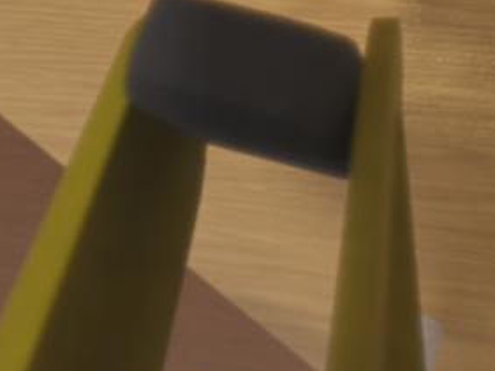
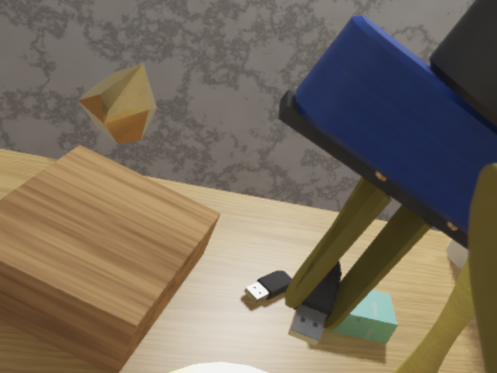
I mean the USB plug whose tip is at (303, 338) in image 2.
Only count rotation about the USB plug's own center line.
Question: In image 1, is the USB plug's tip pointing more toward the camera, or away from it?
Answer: away

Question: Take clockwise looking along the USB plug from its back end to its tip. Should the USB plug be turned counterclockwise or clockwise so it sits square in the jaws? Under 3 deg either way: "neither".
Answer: counterclockwise

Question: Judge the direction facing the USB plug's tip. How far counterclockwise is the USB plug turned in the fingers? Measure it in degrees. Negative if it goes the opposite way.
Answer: 15

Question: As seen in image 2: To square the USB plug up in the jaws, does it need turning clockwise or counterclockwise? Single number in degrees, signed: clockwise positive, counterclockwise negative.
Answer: 15
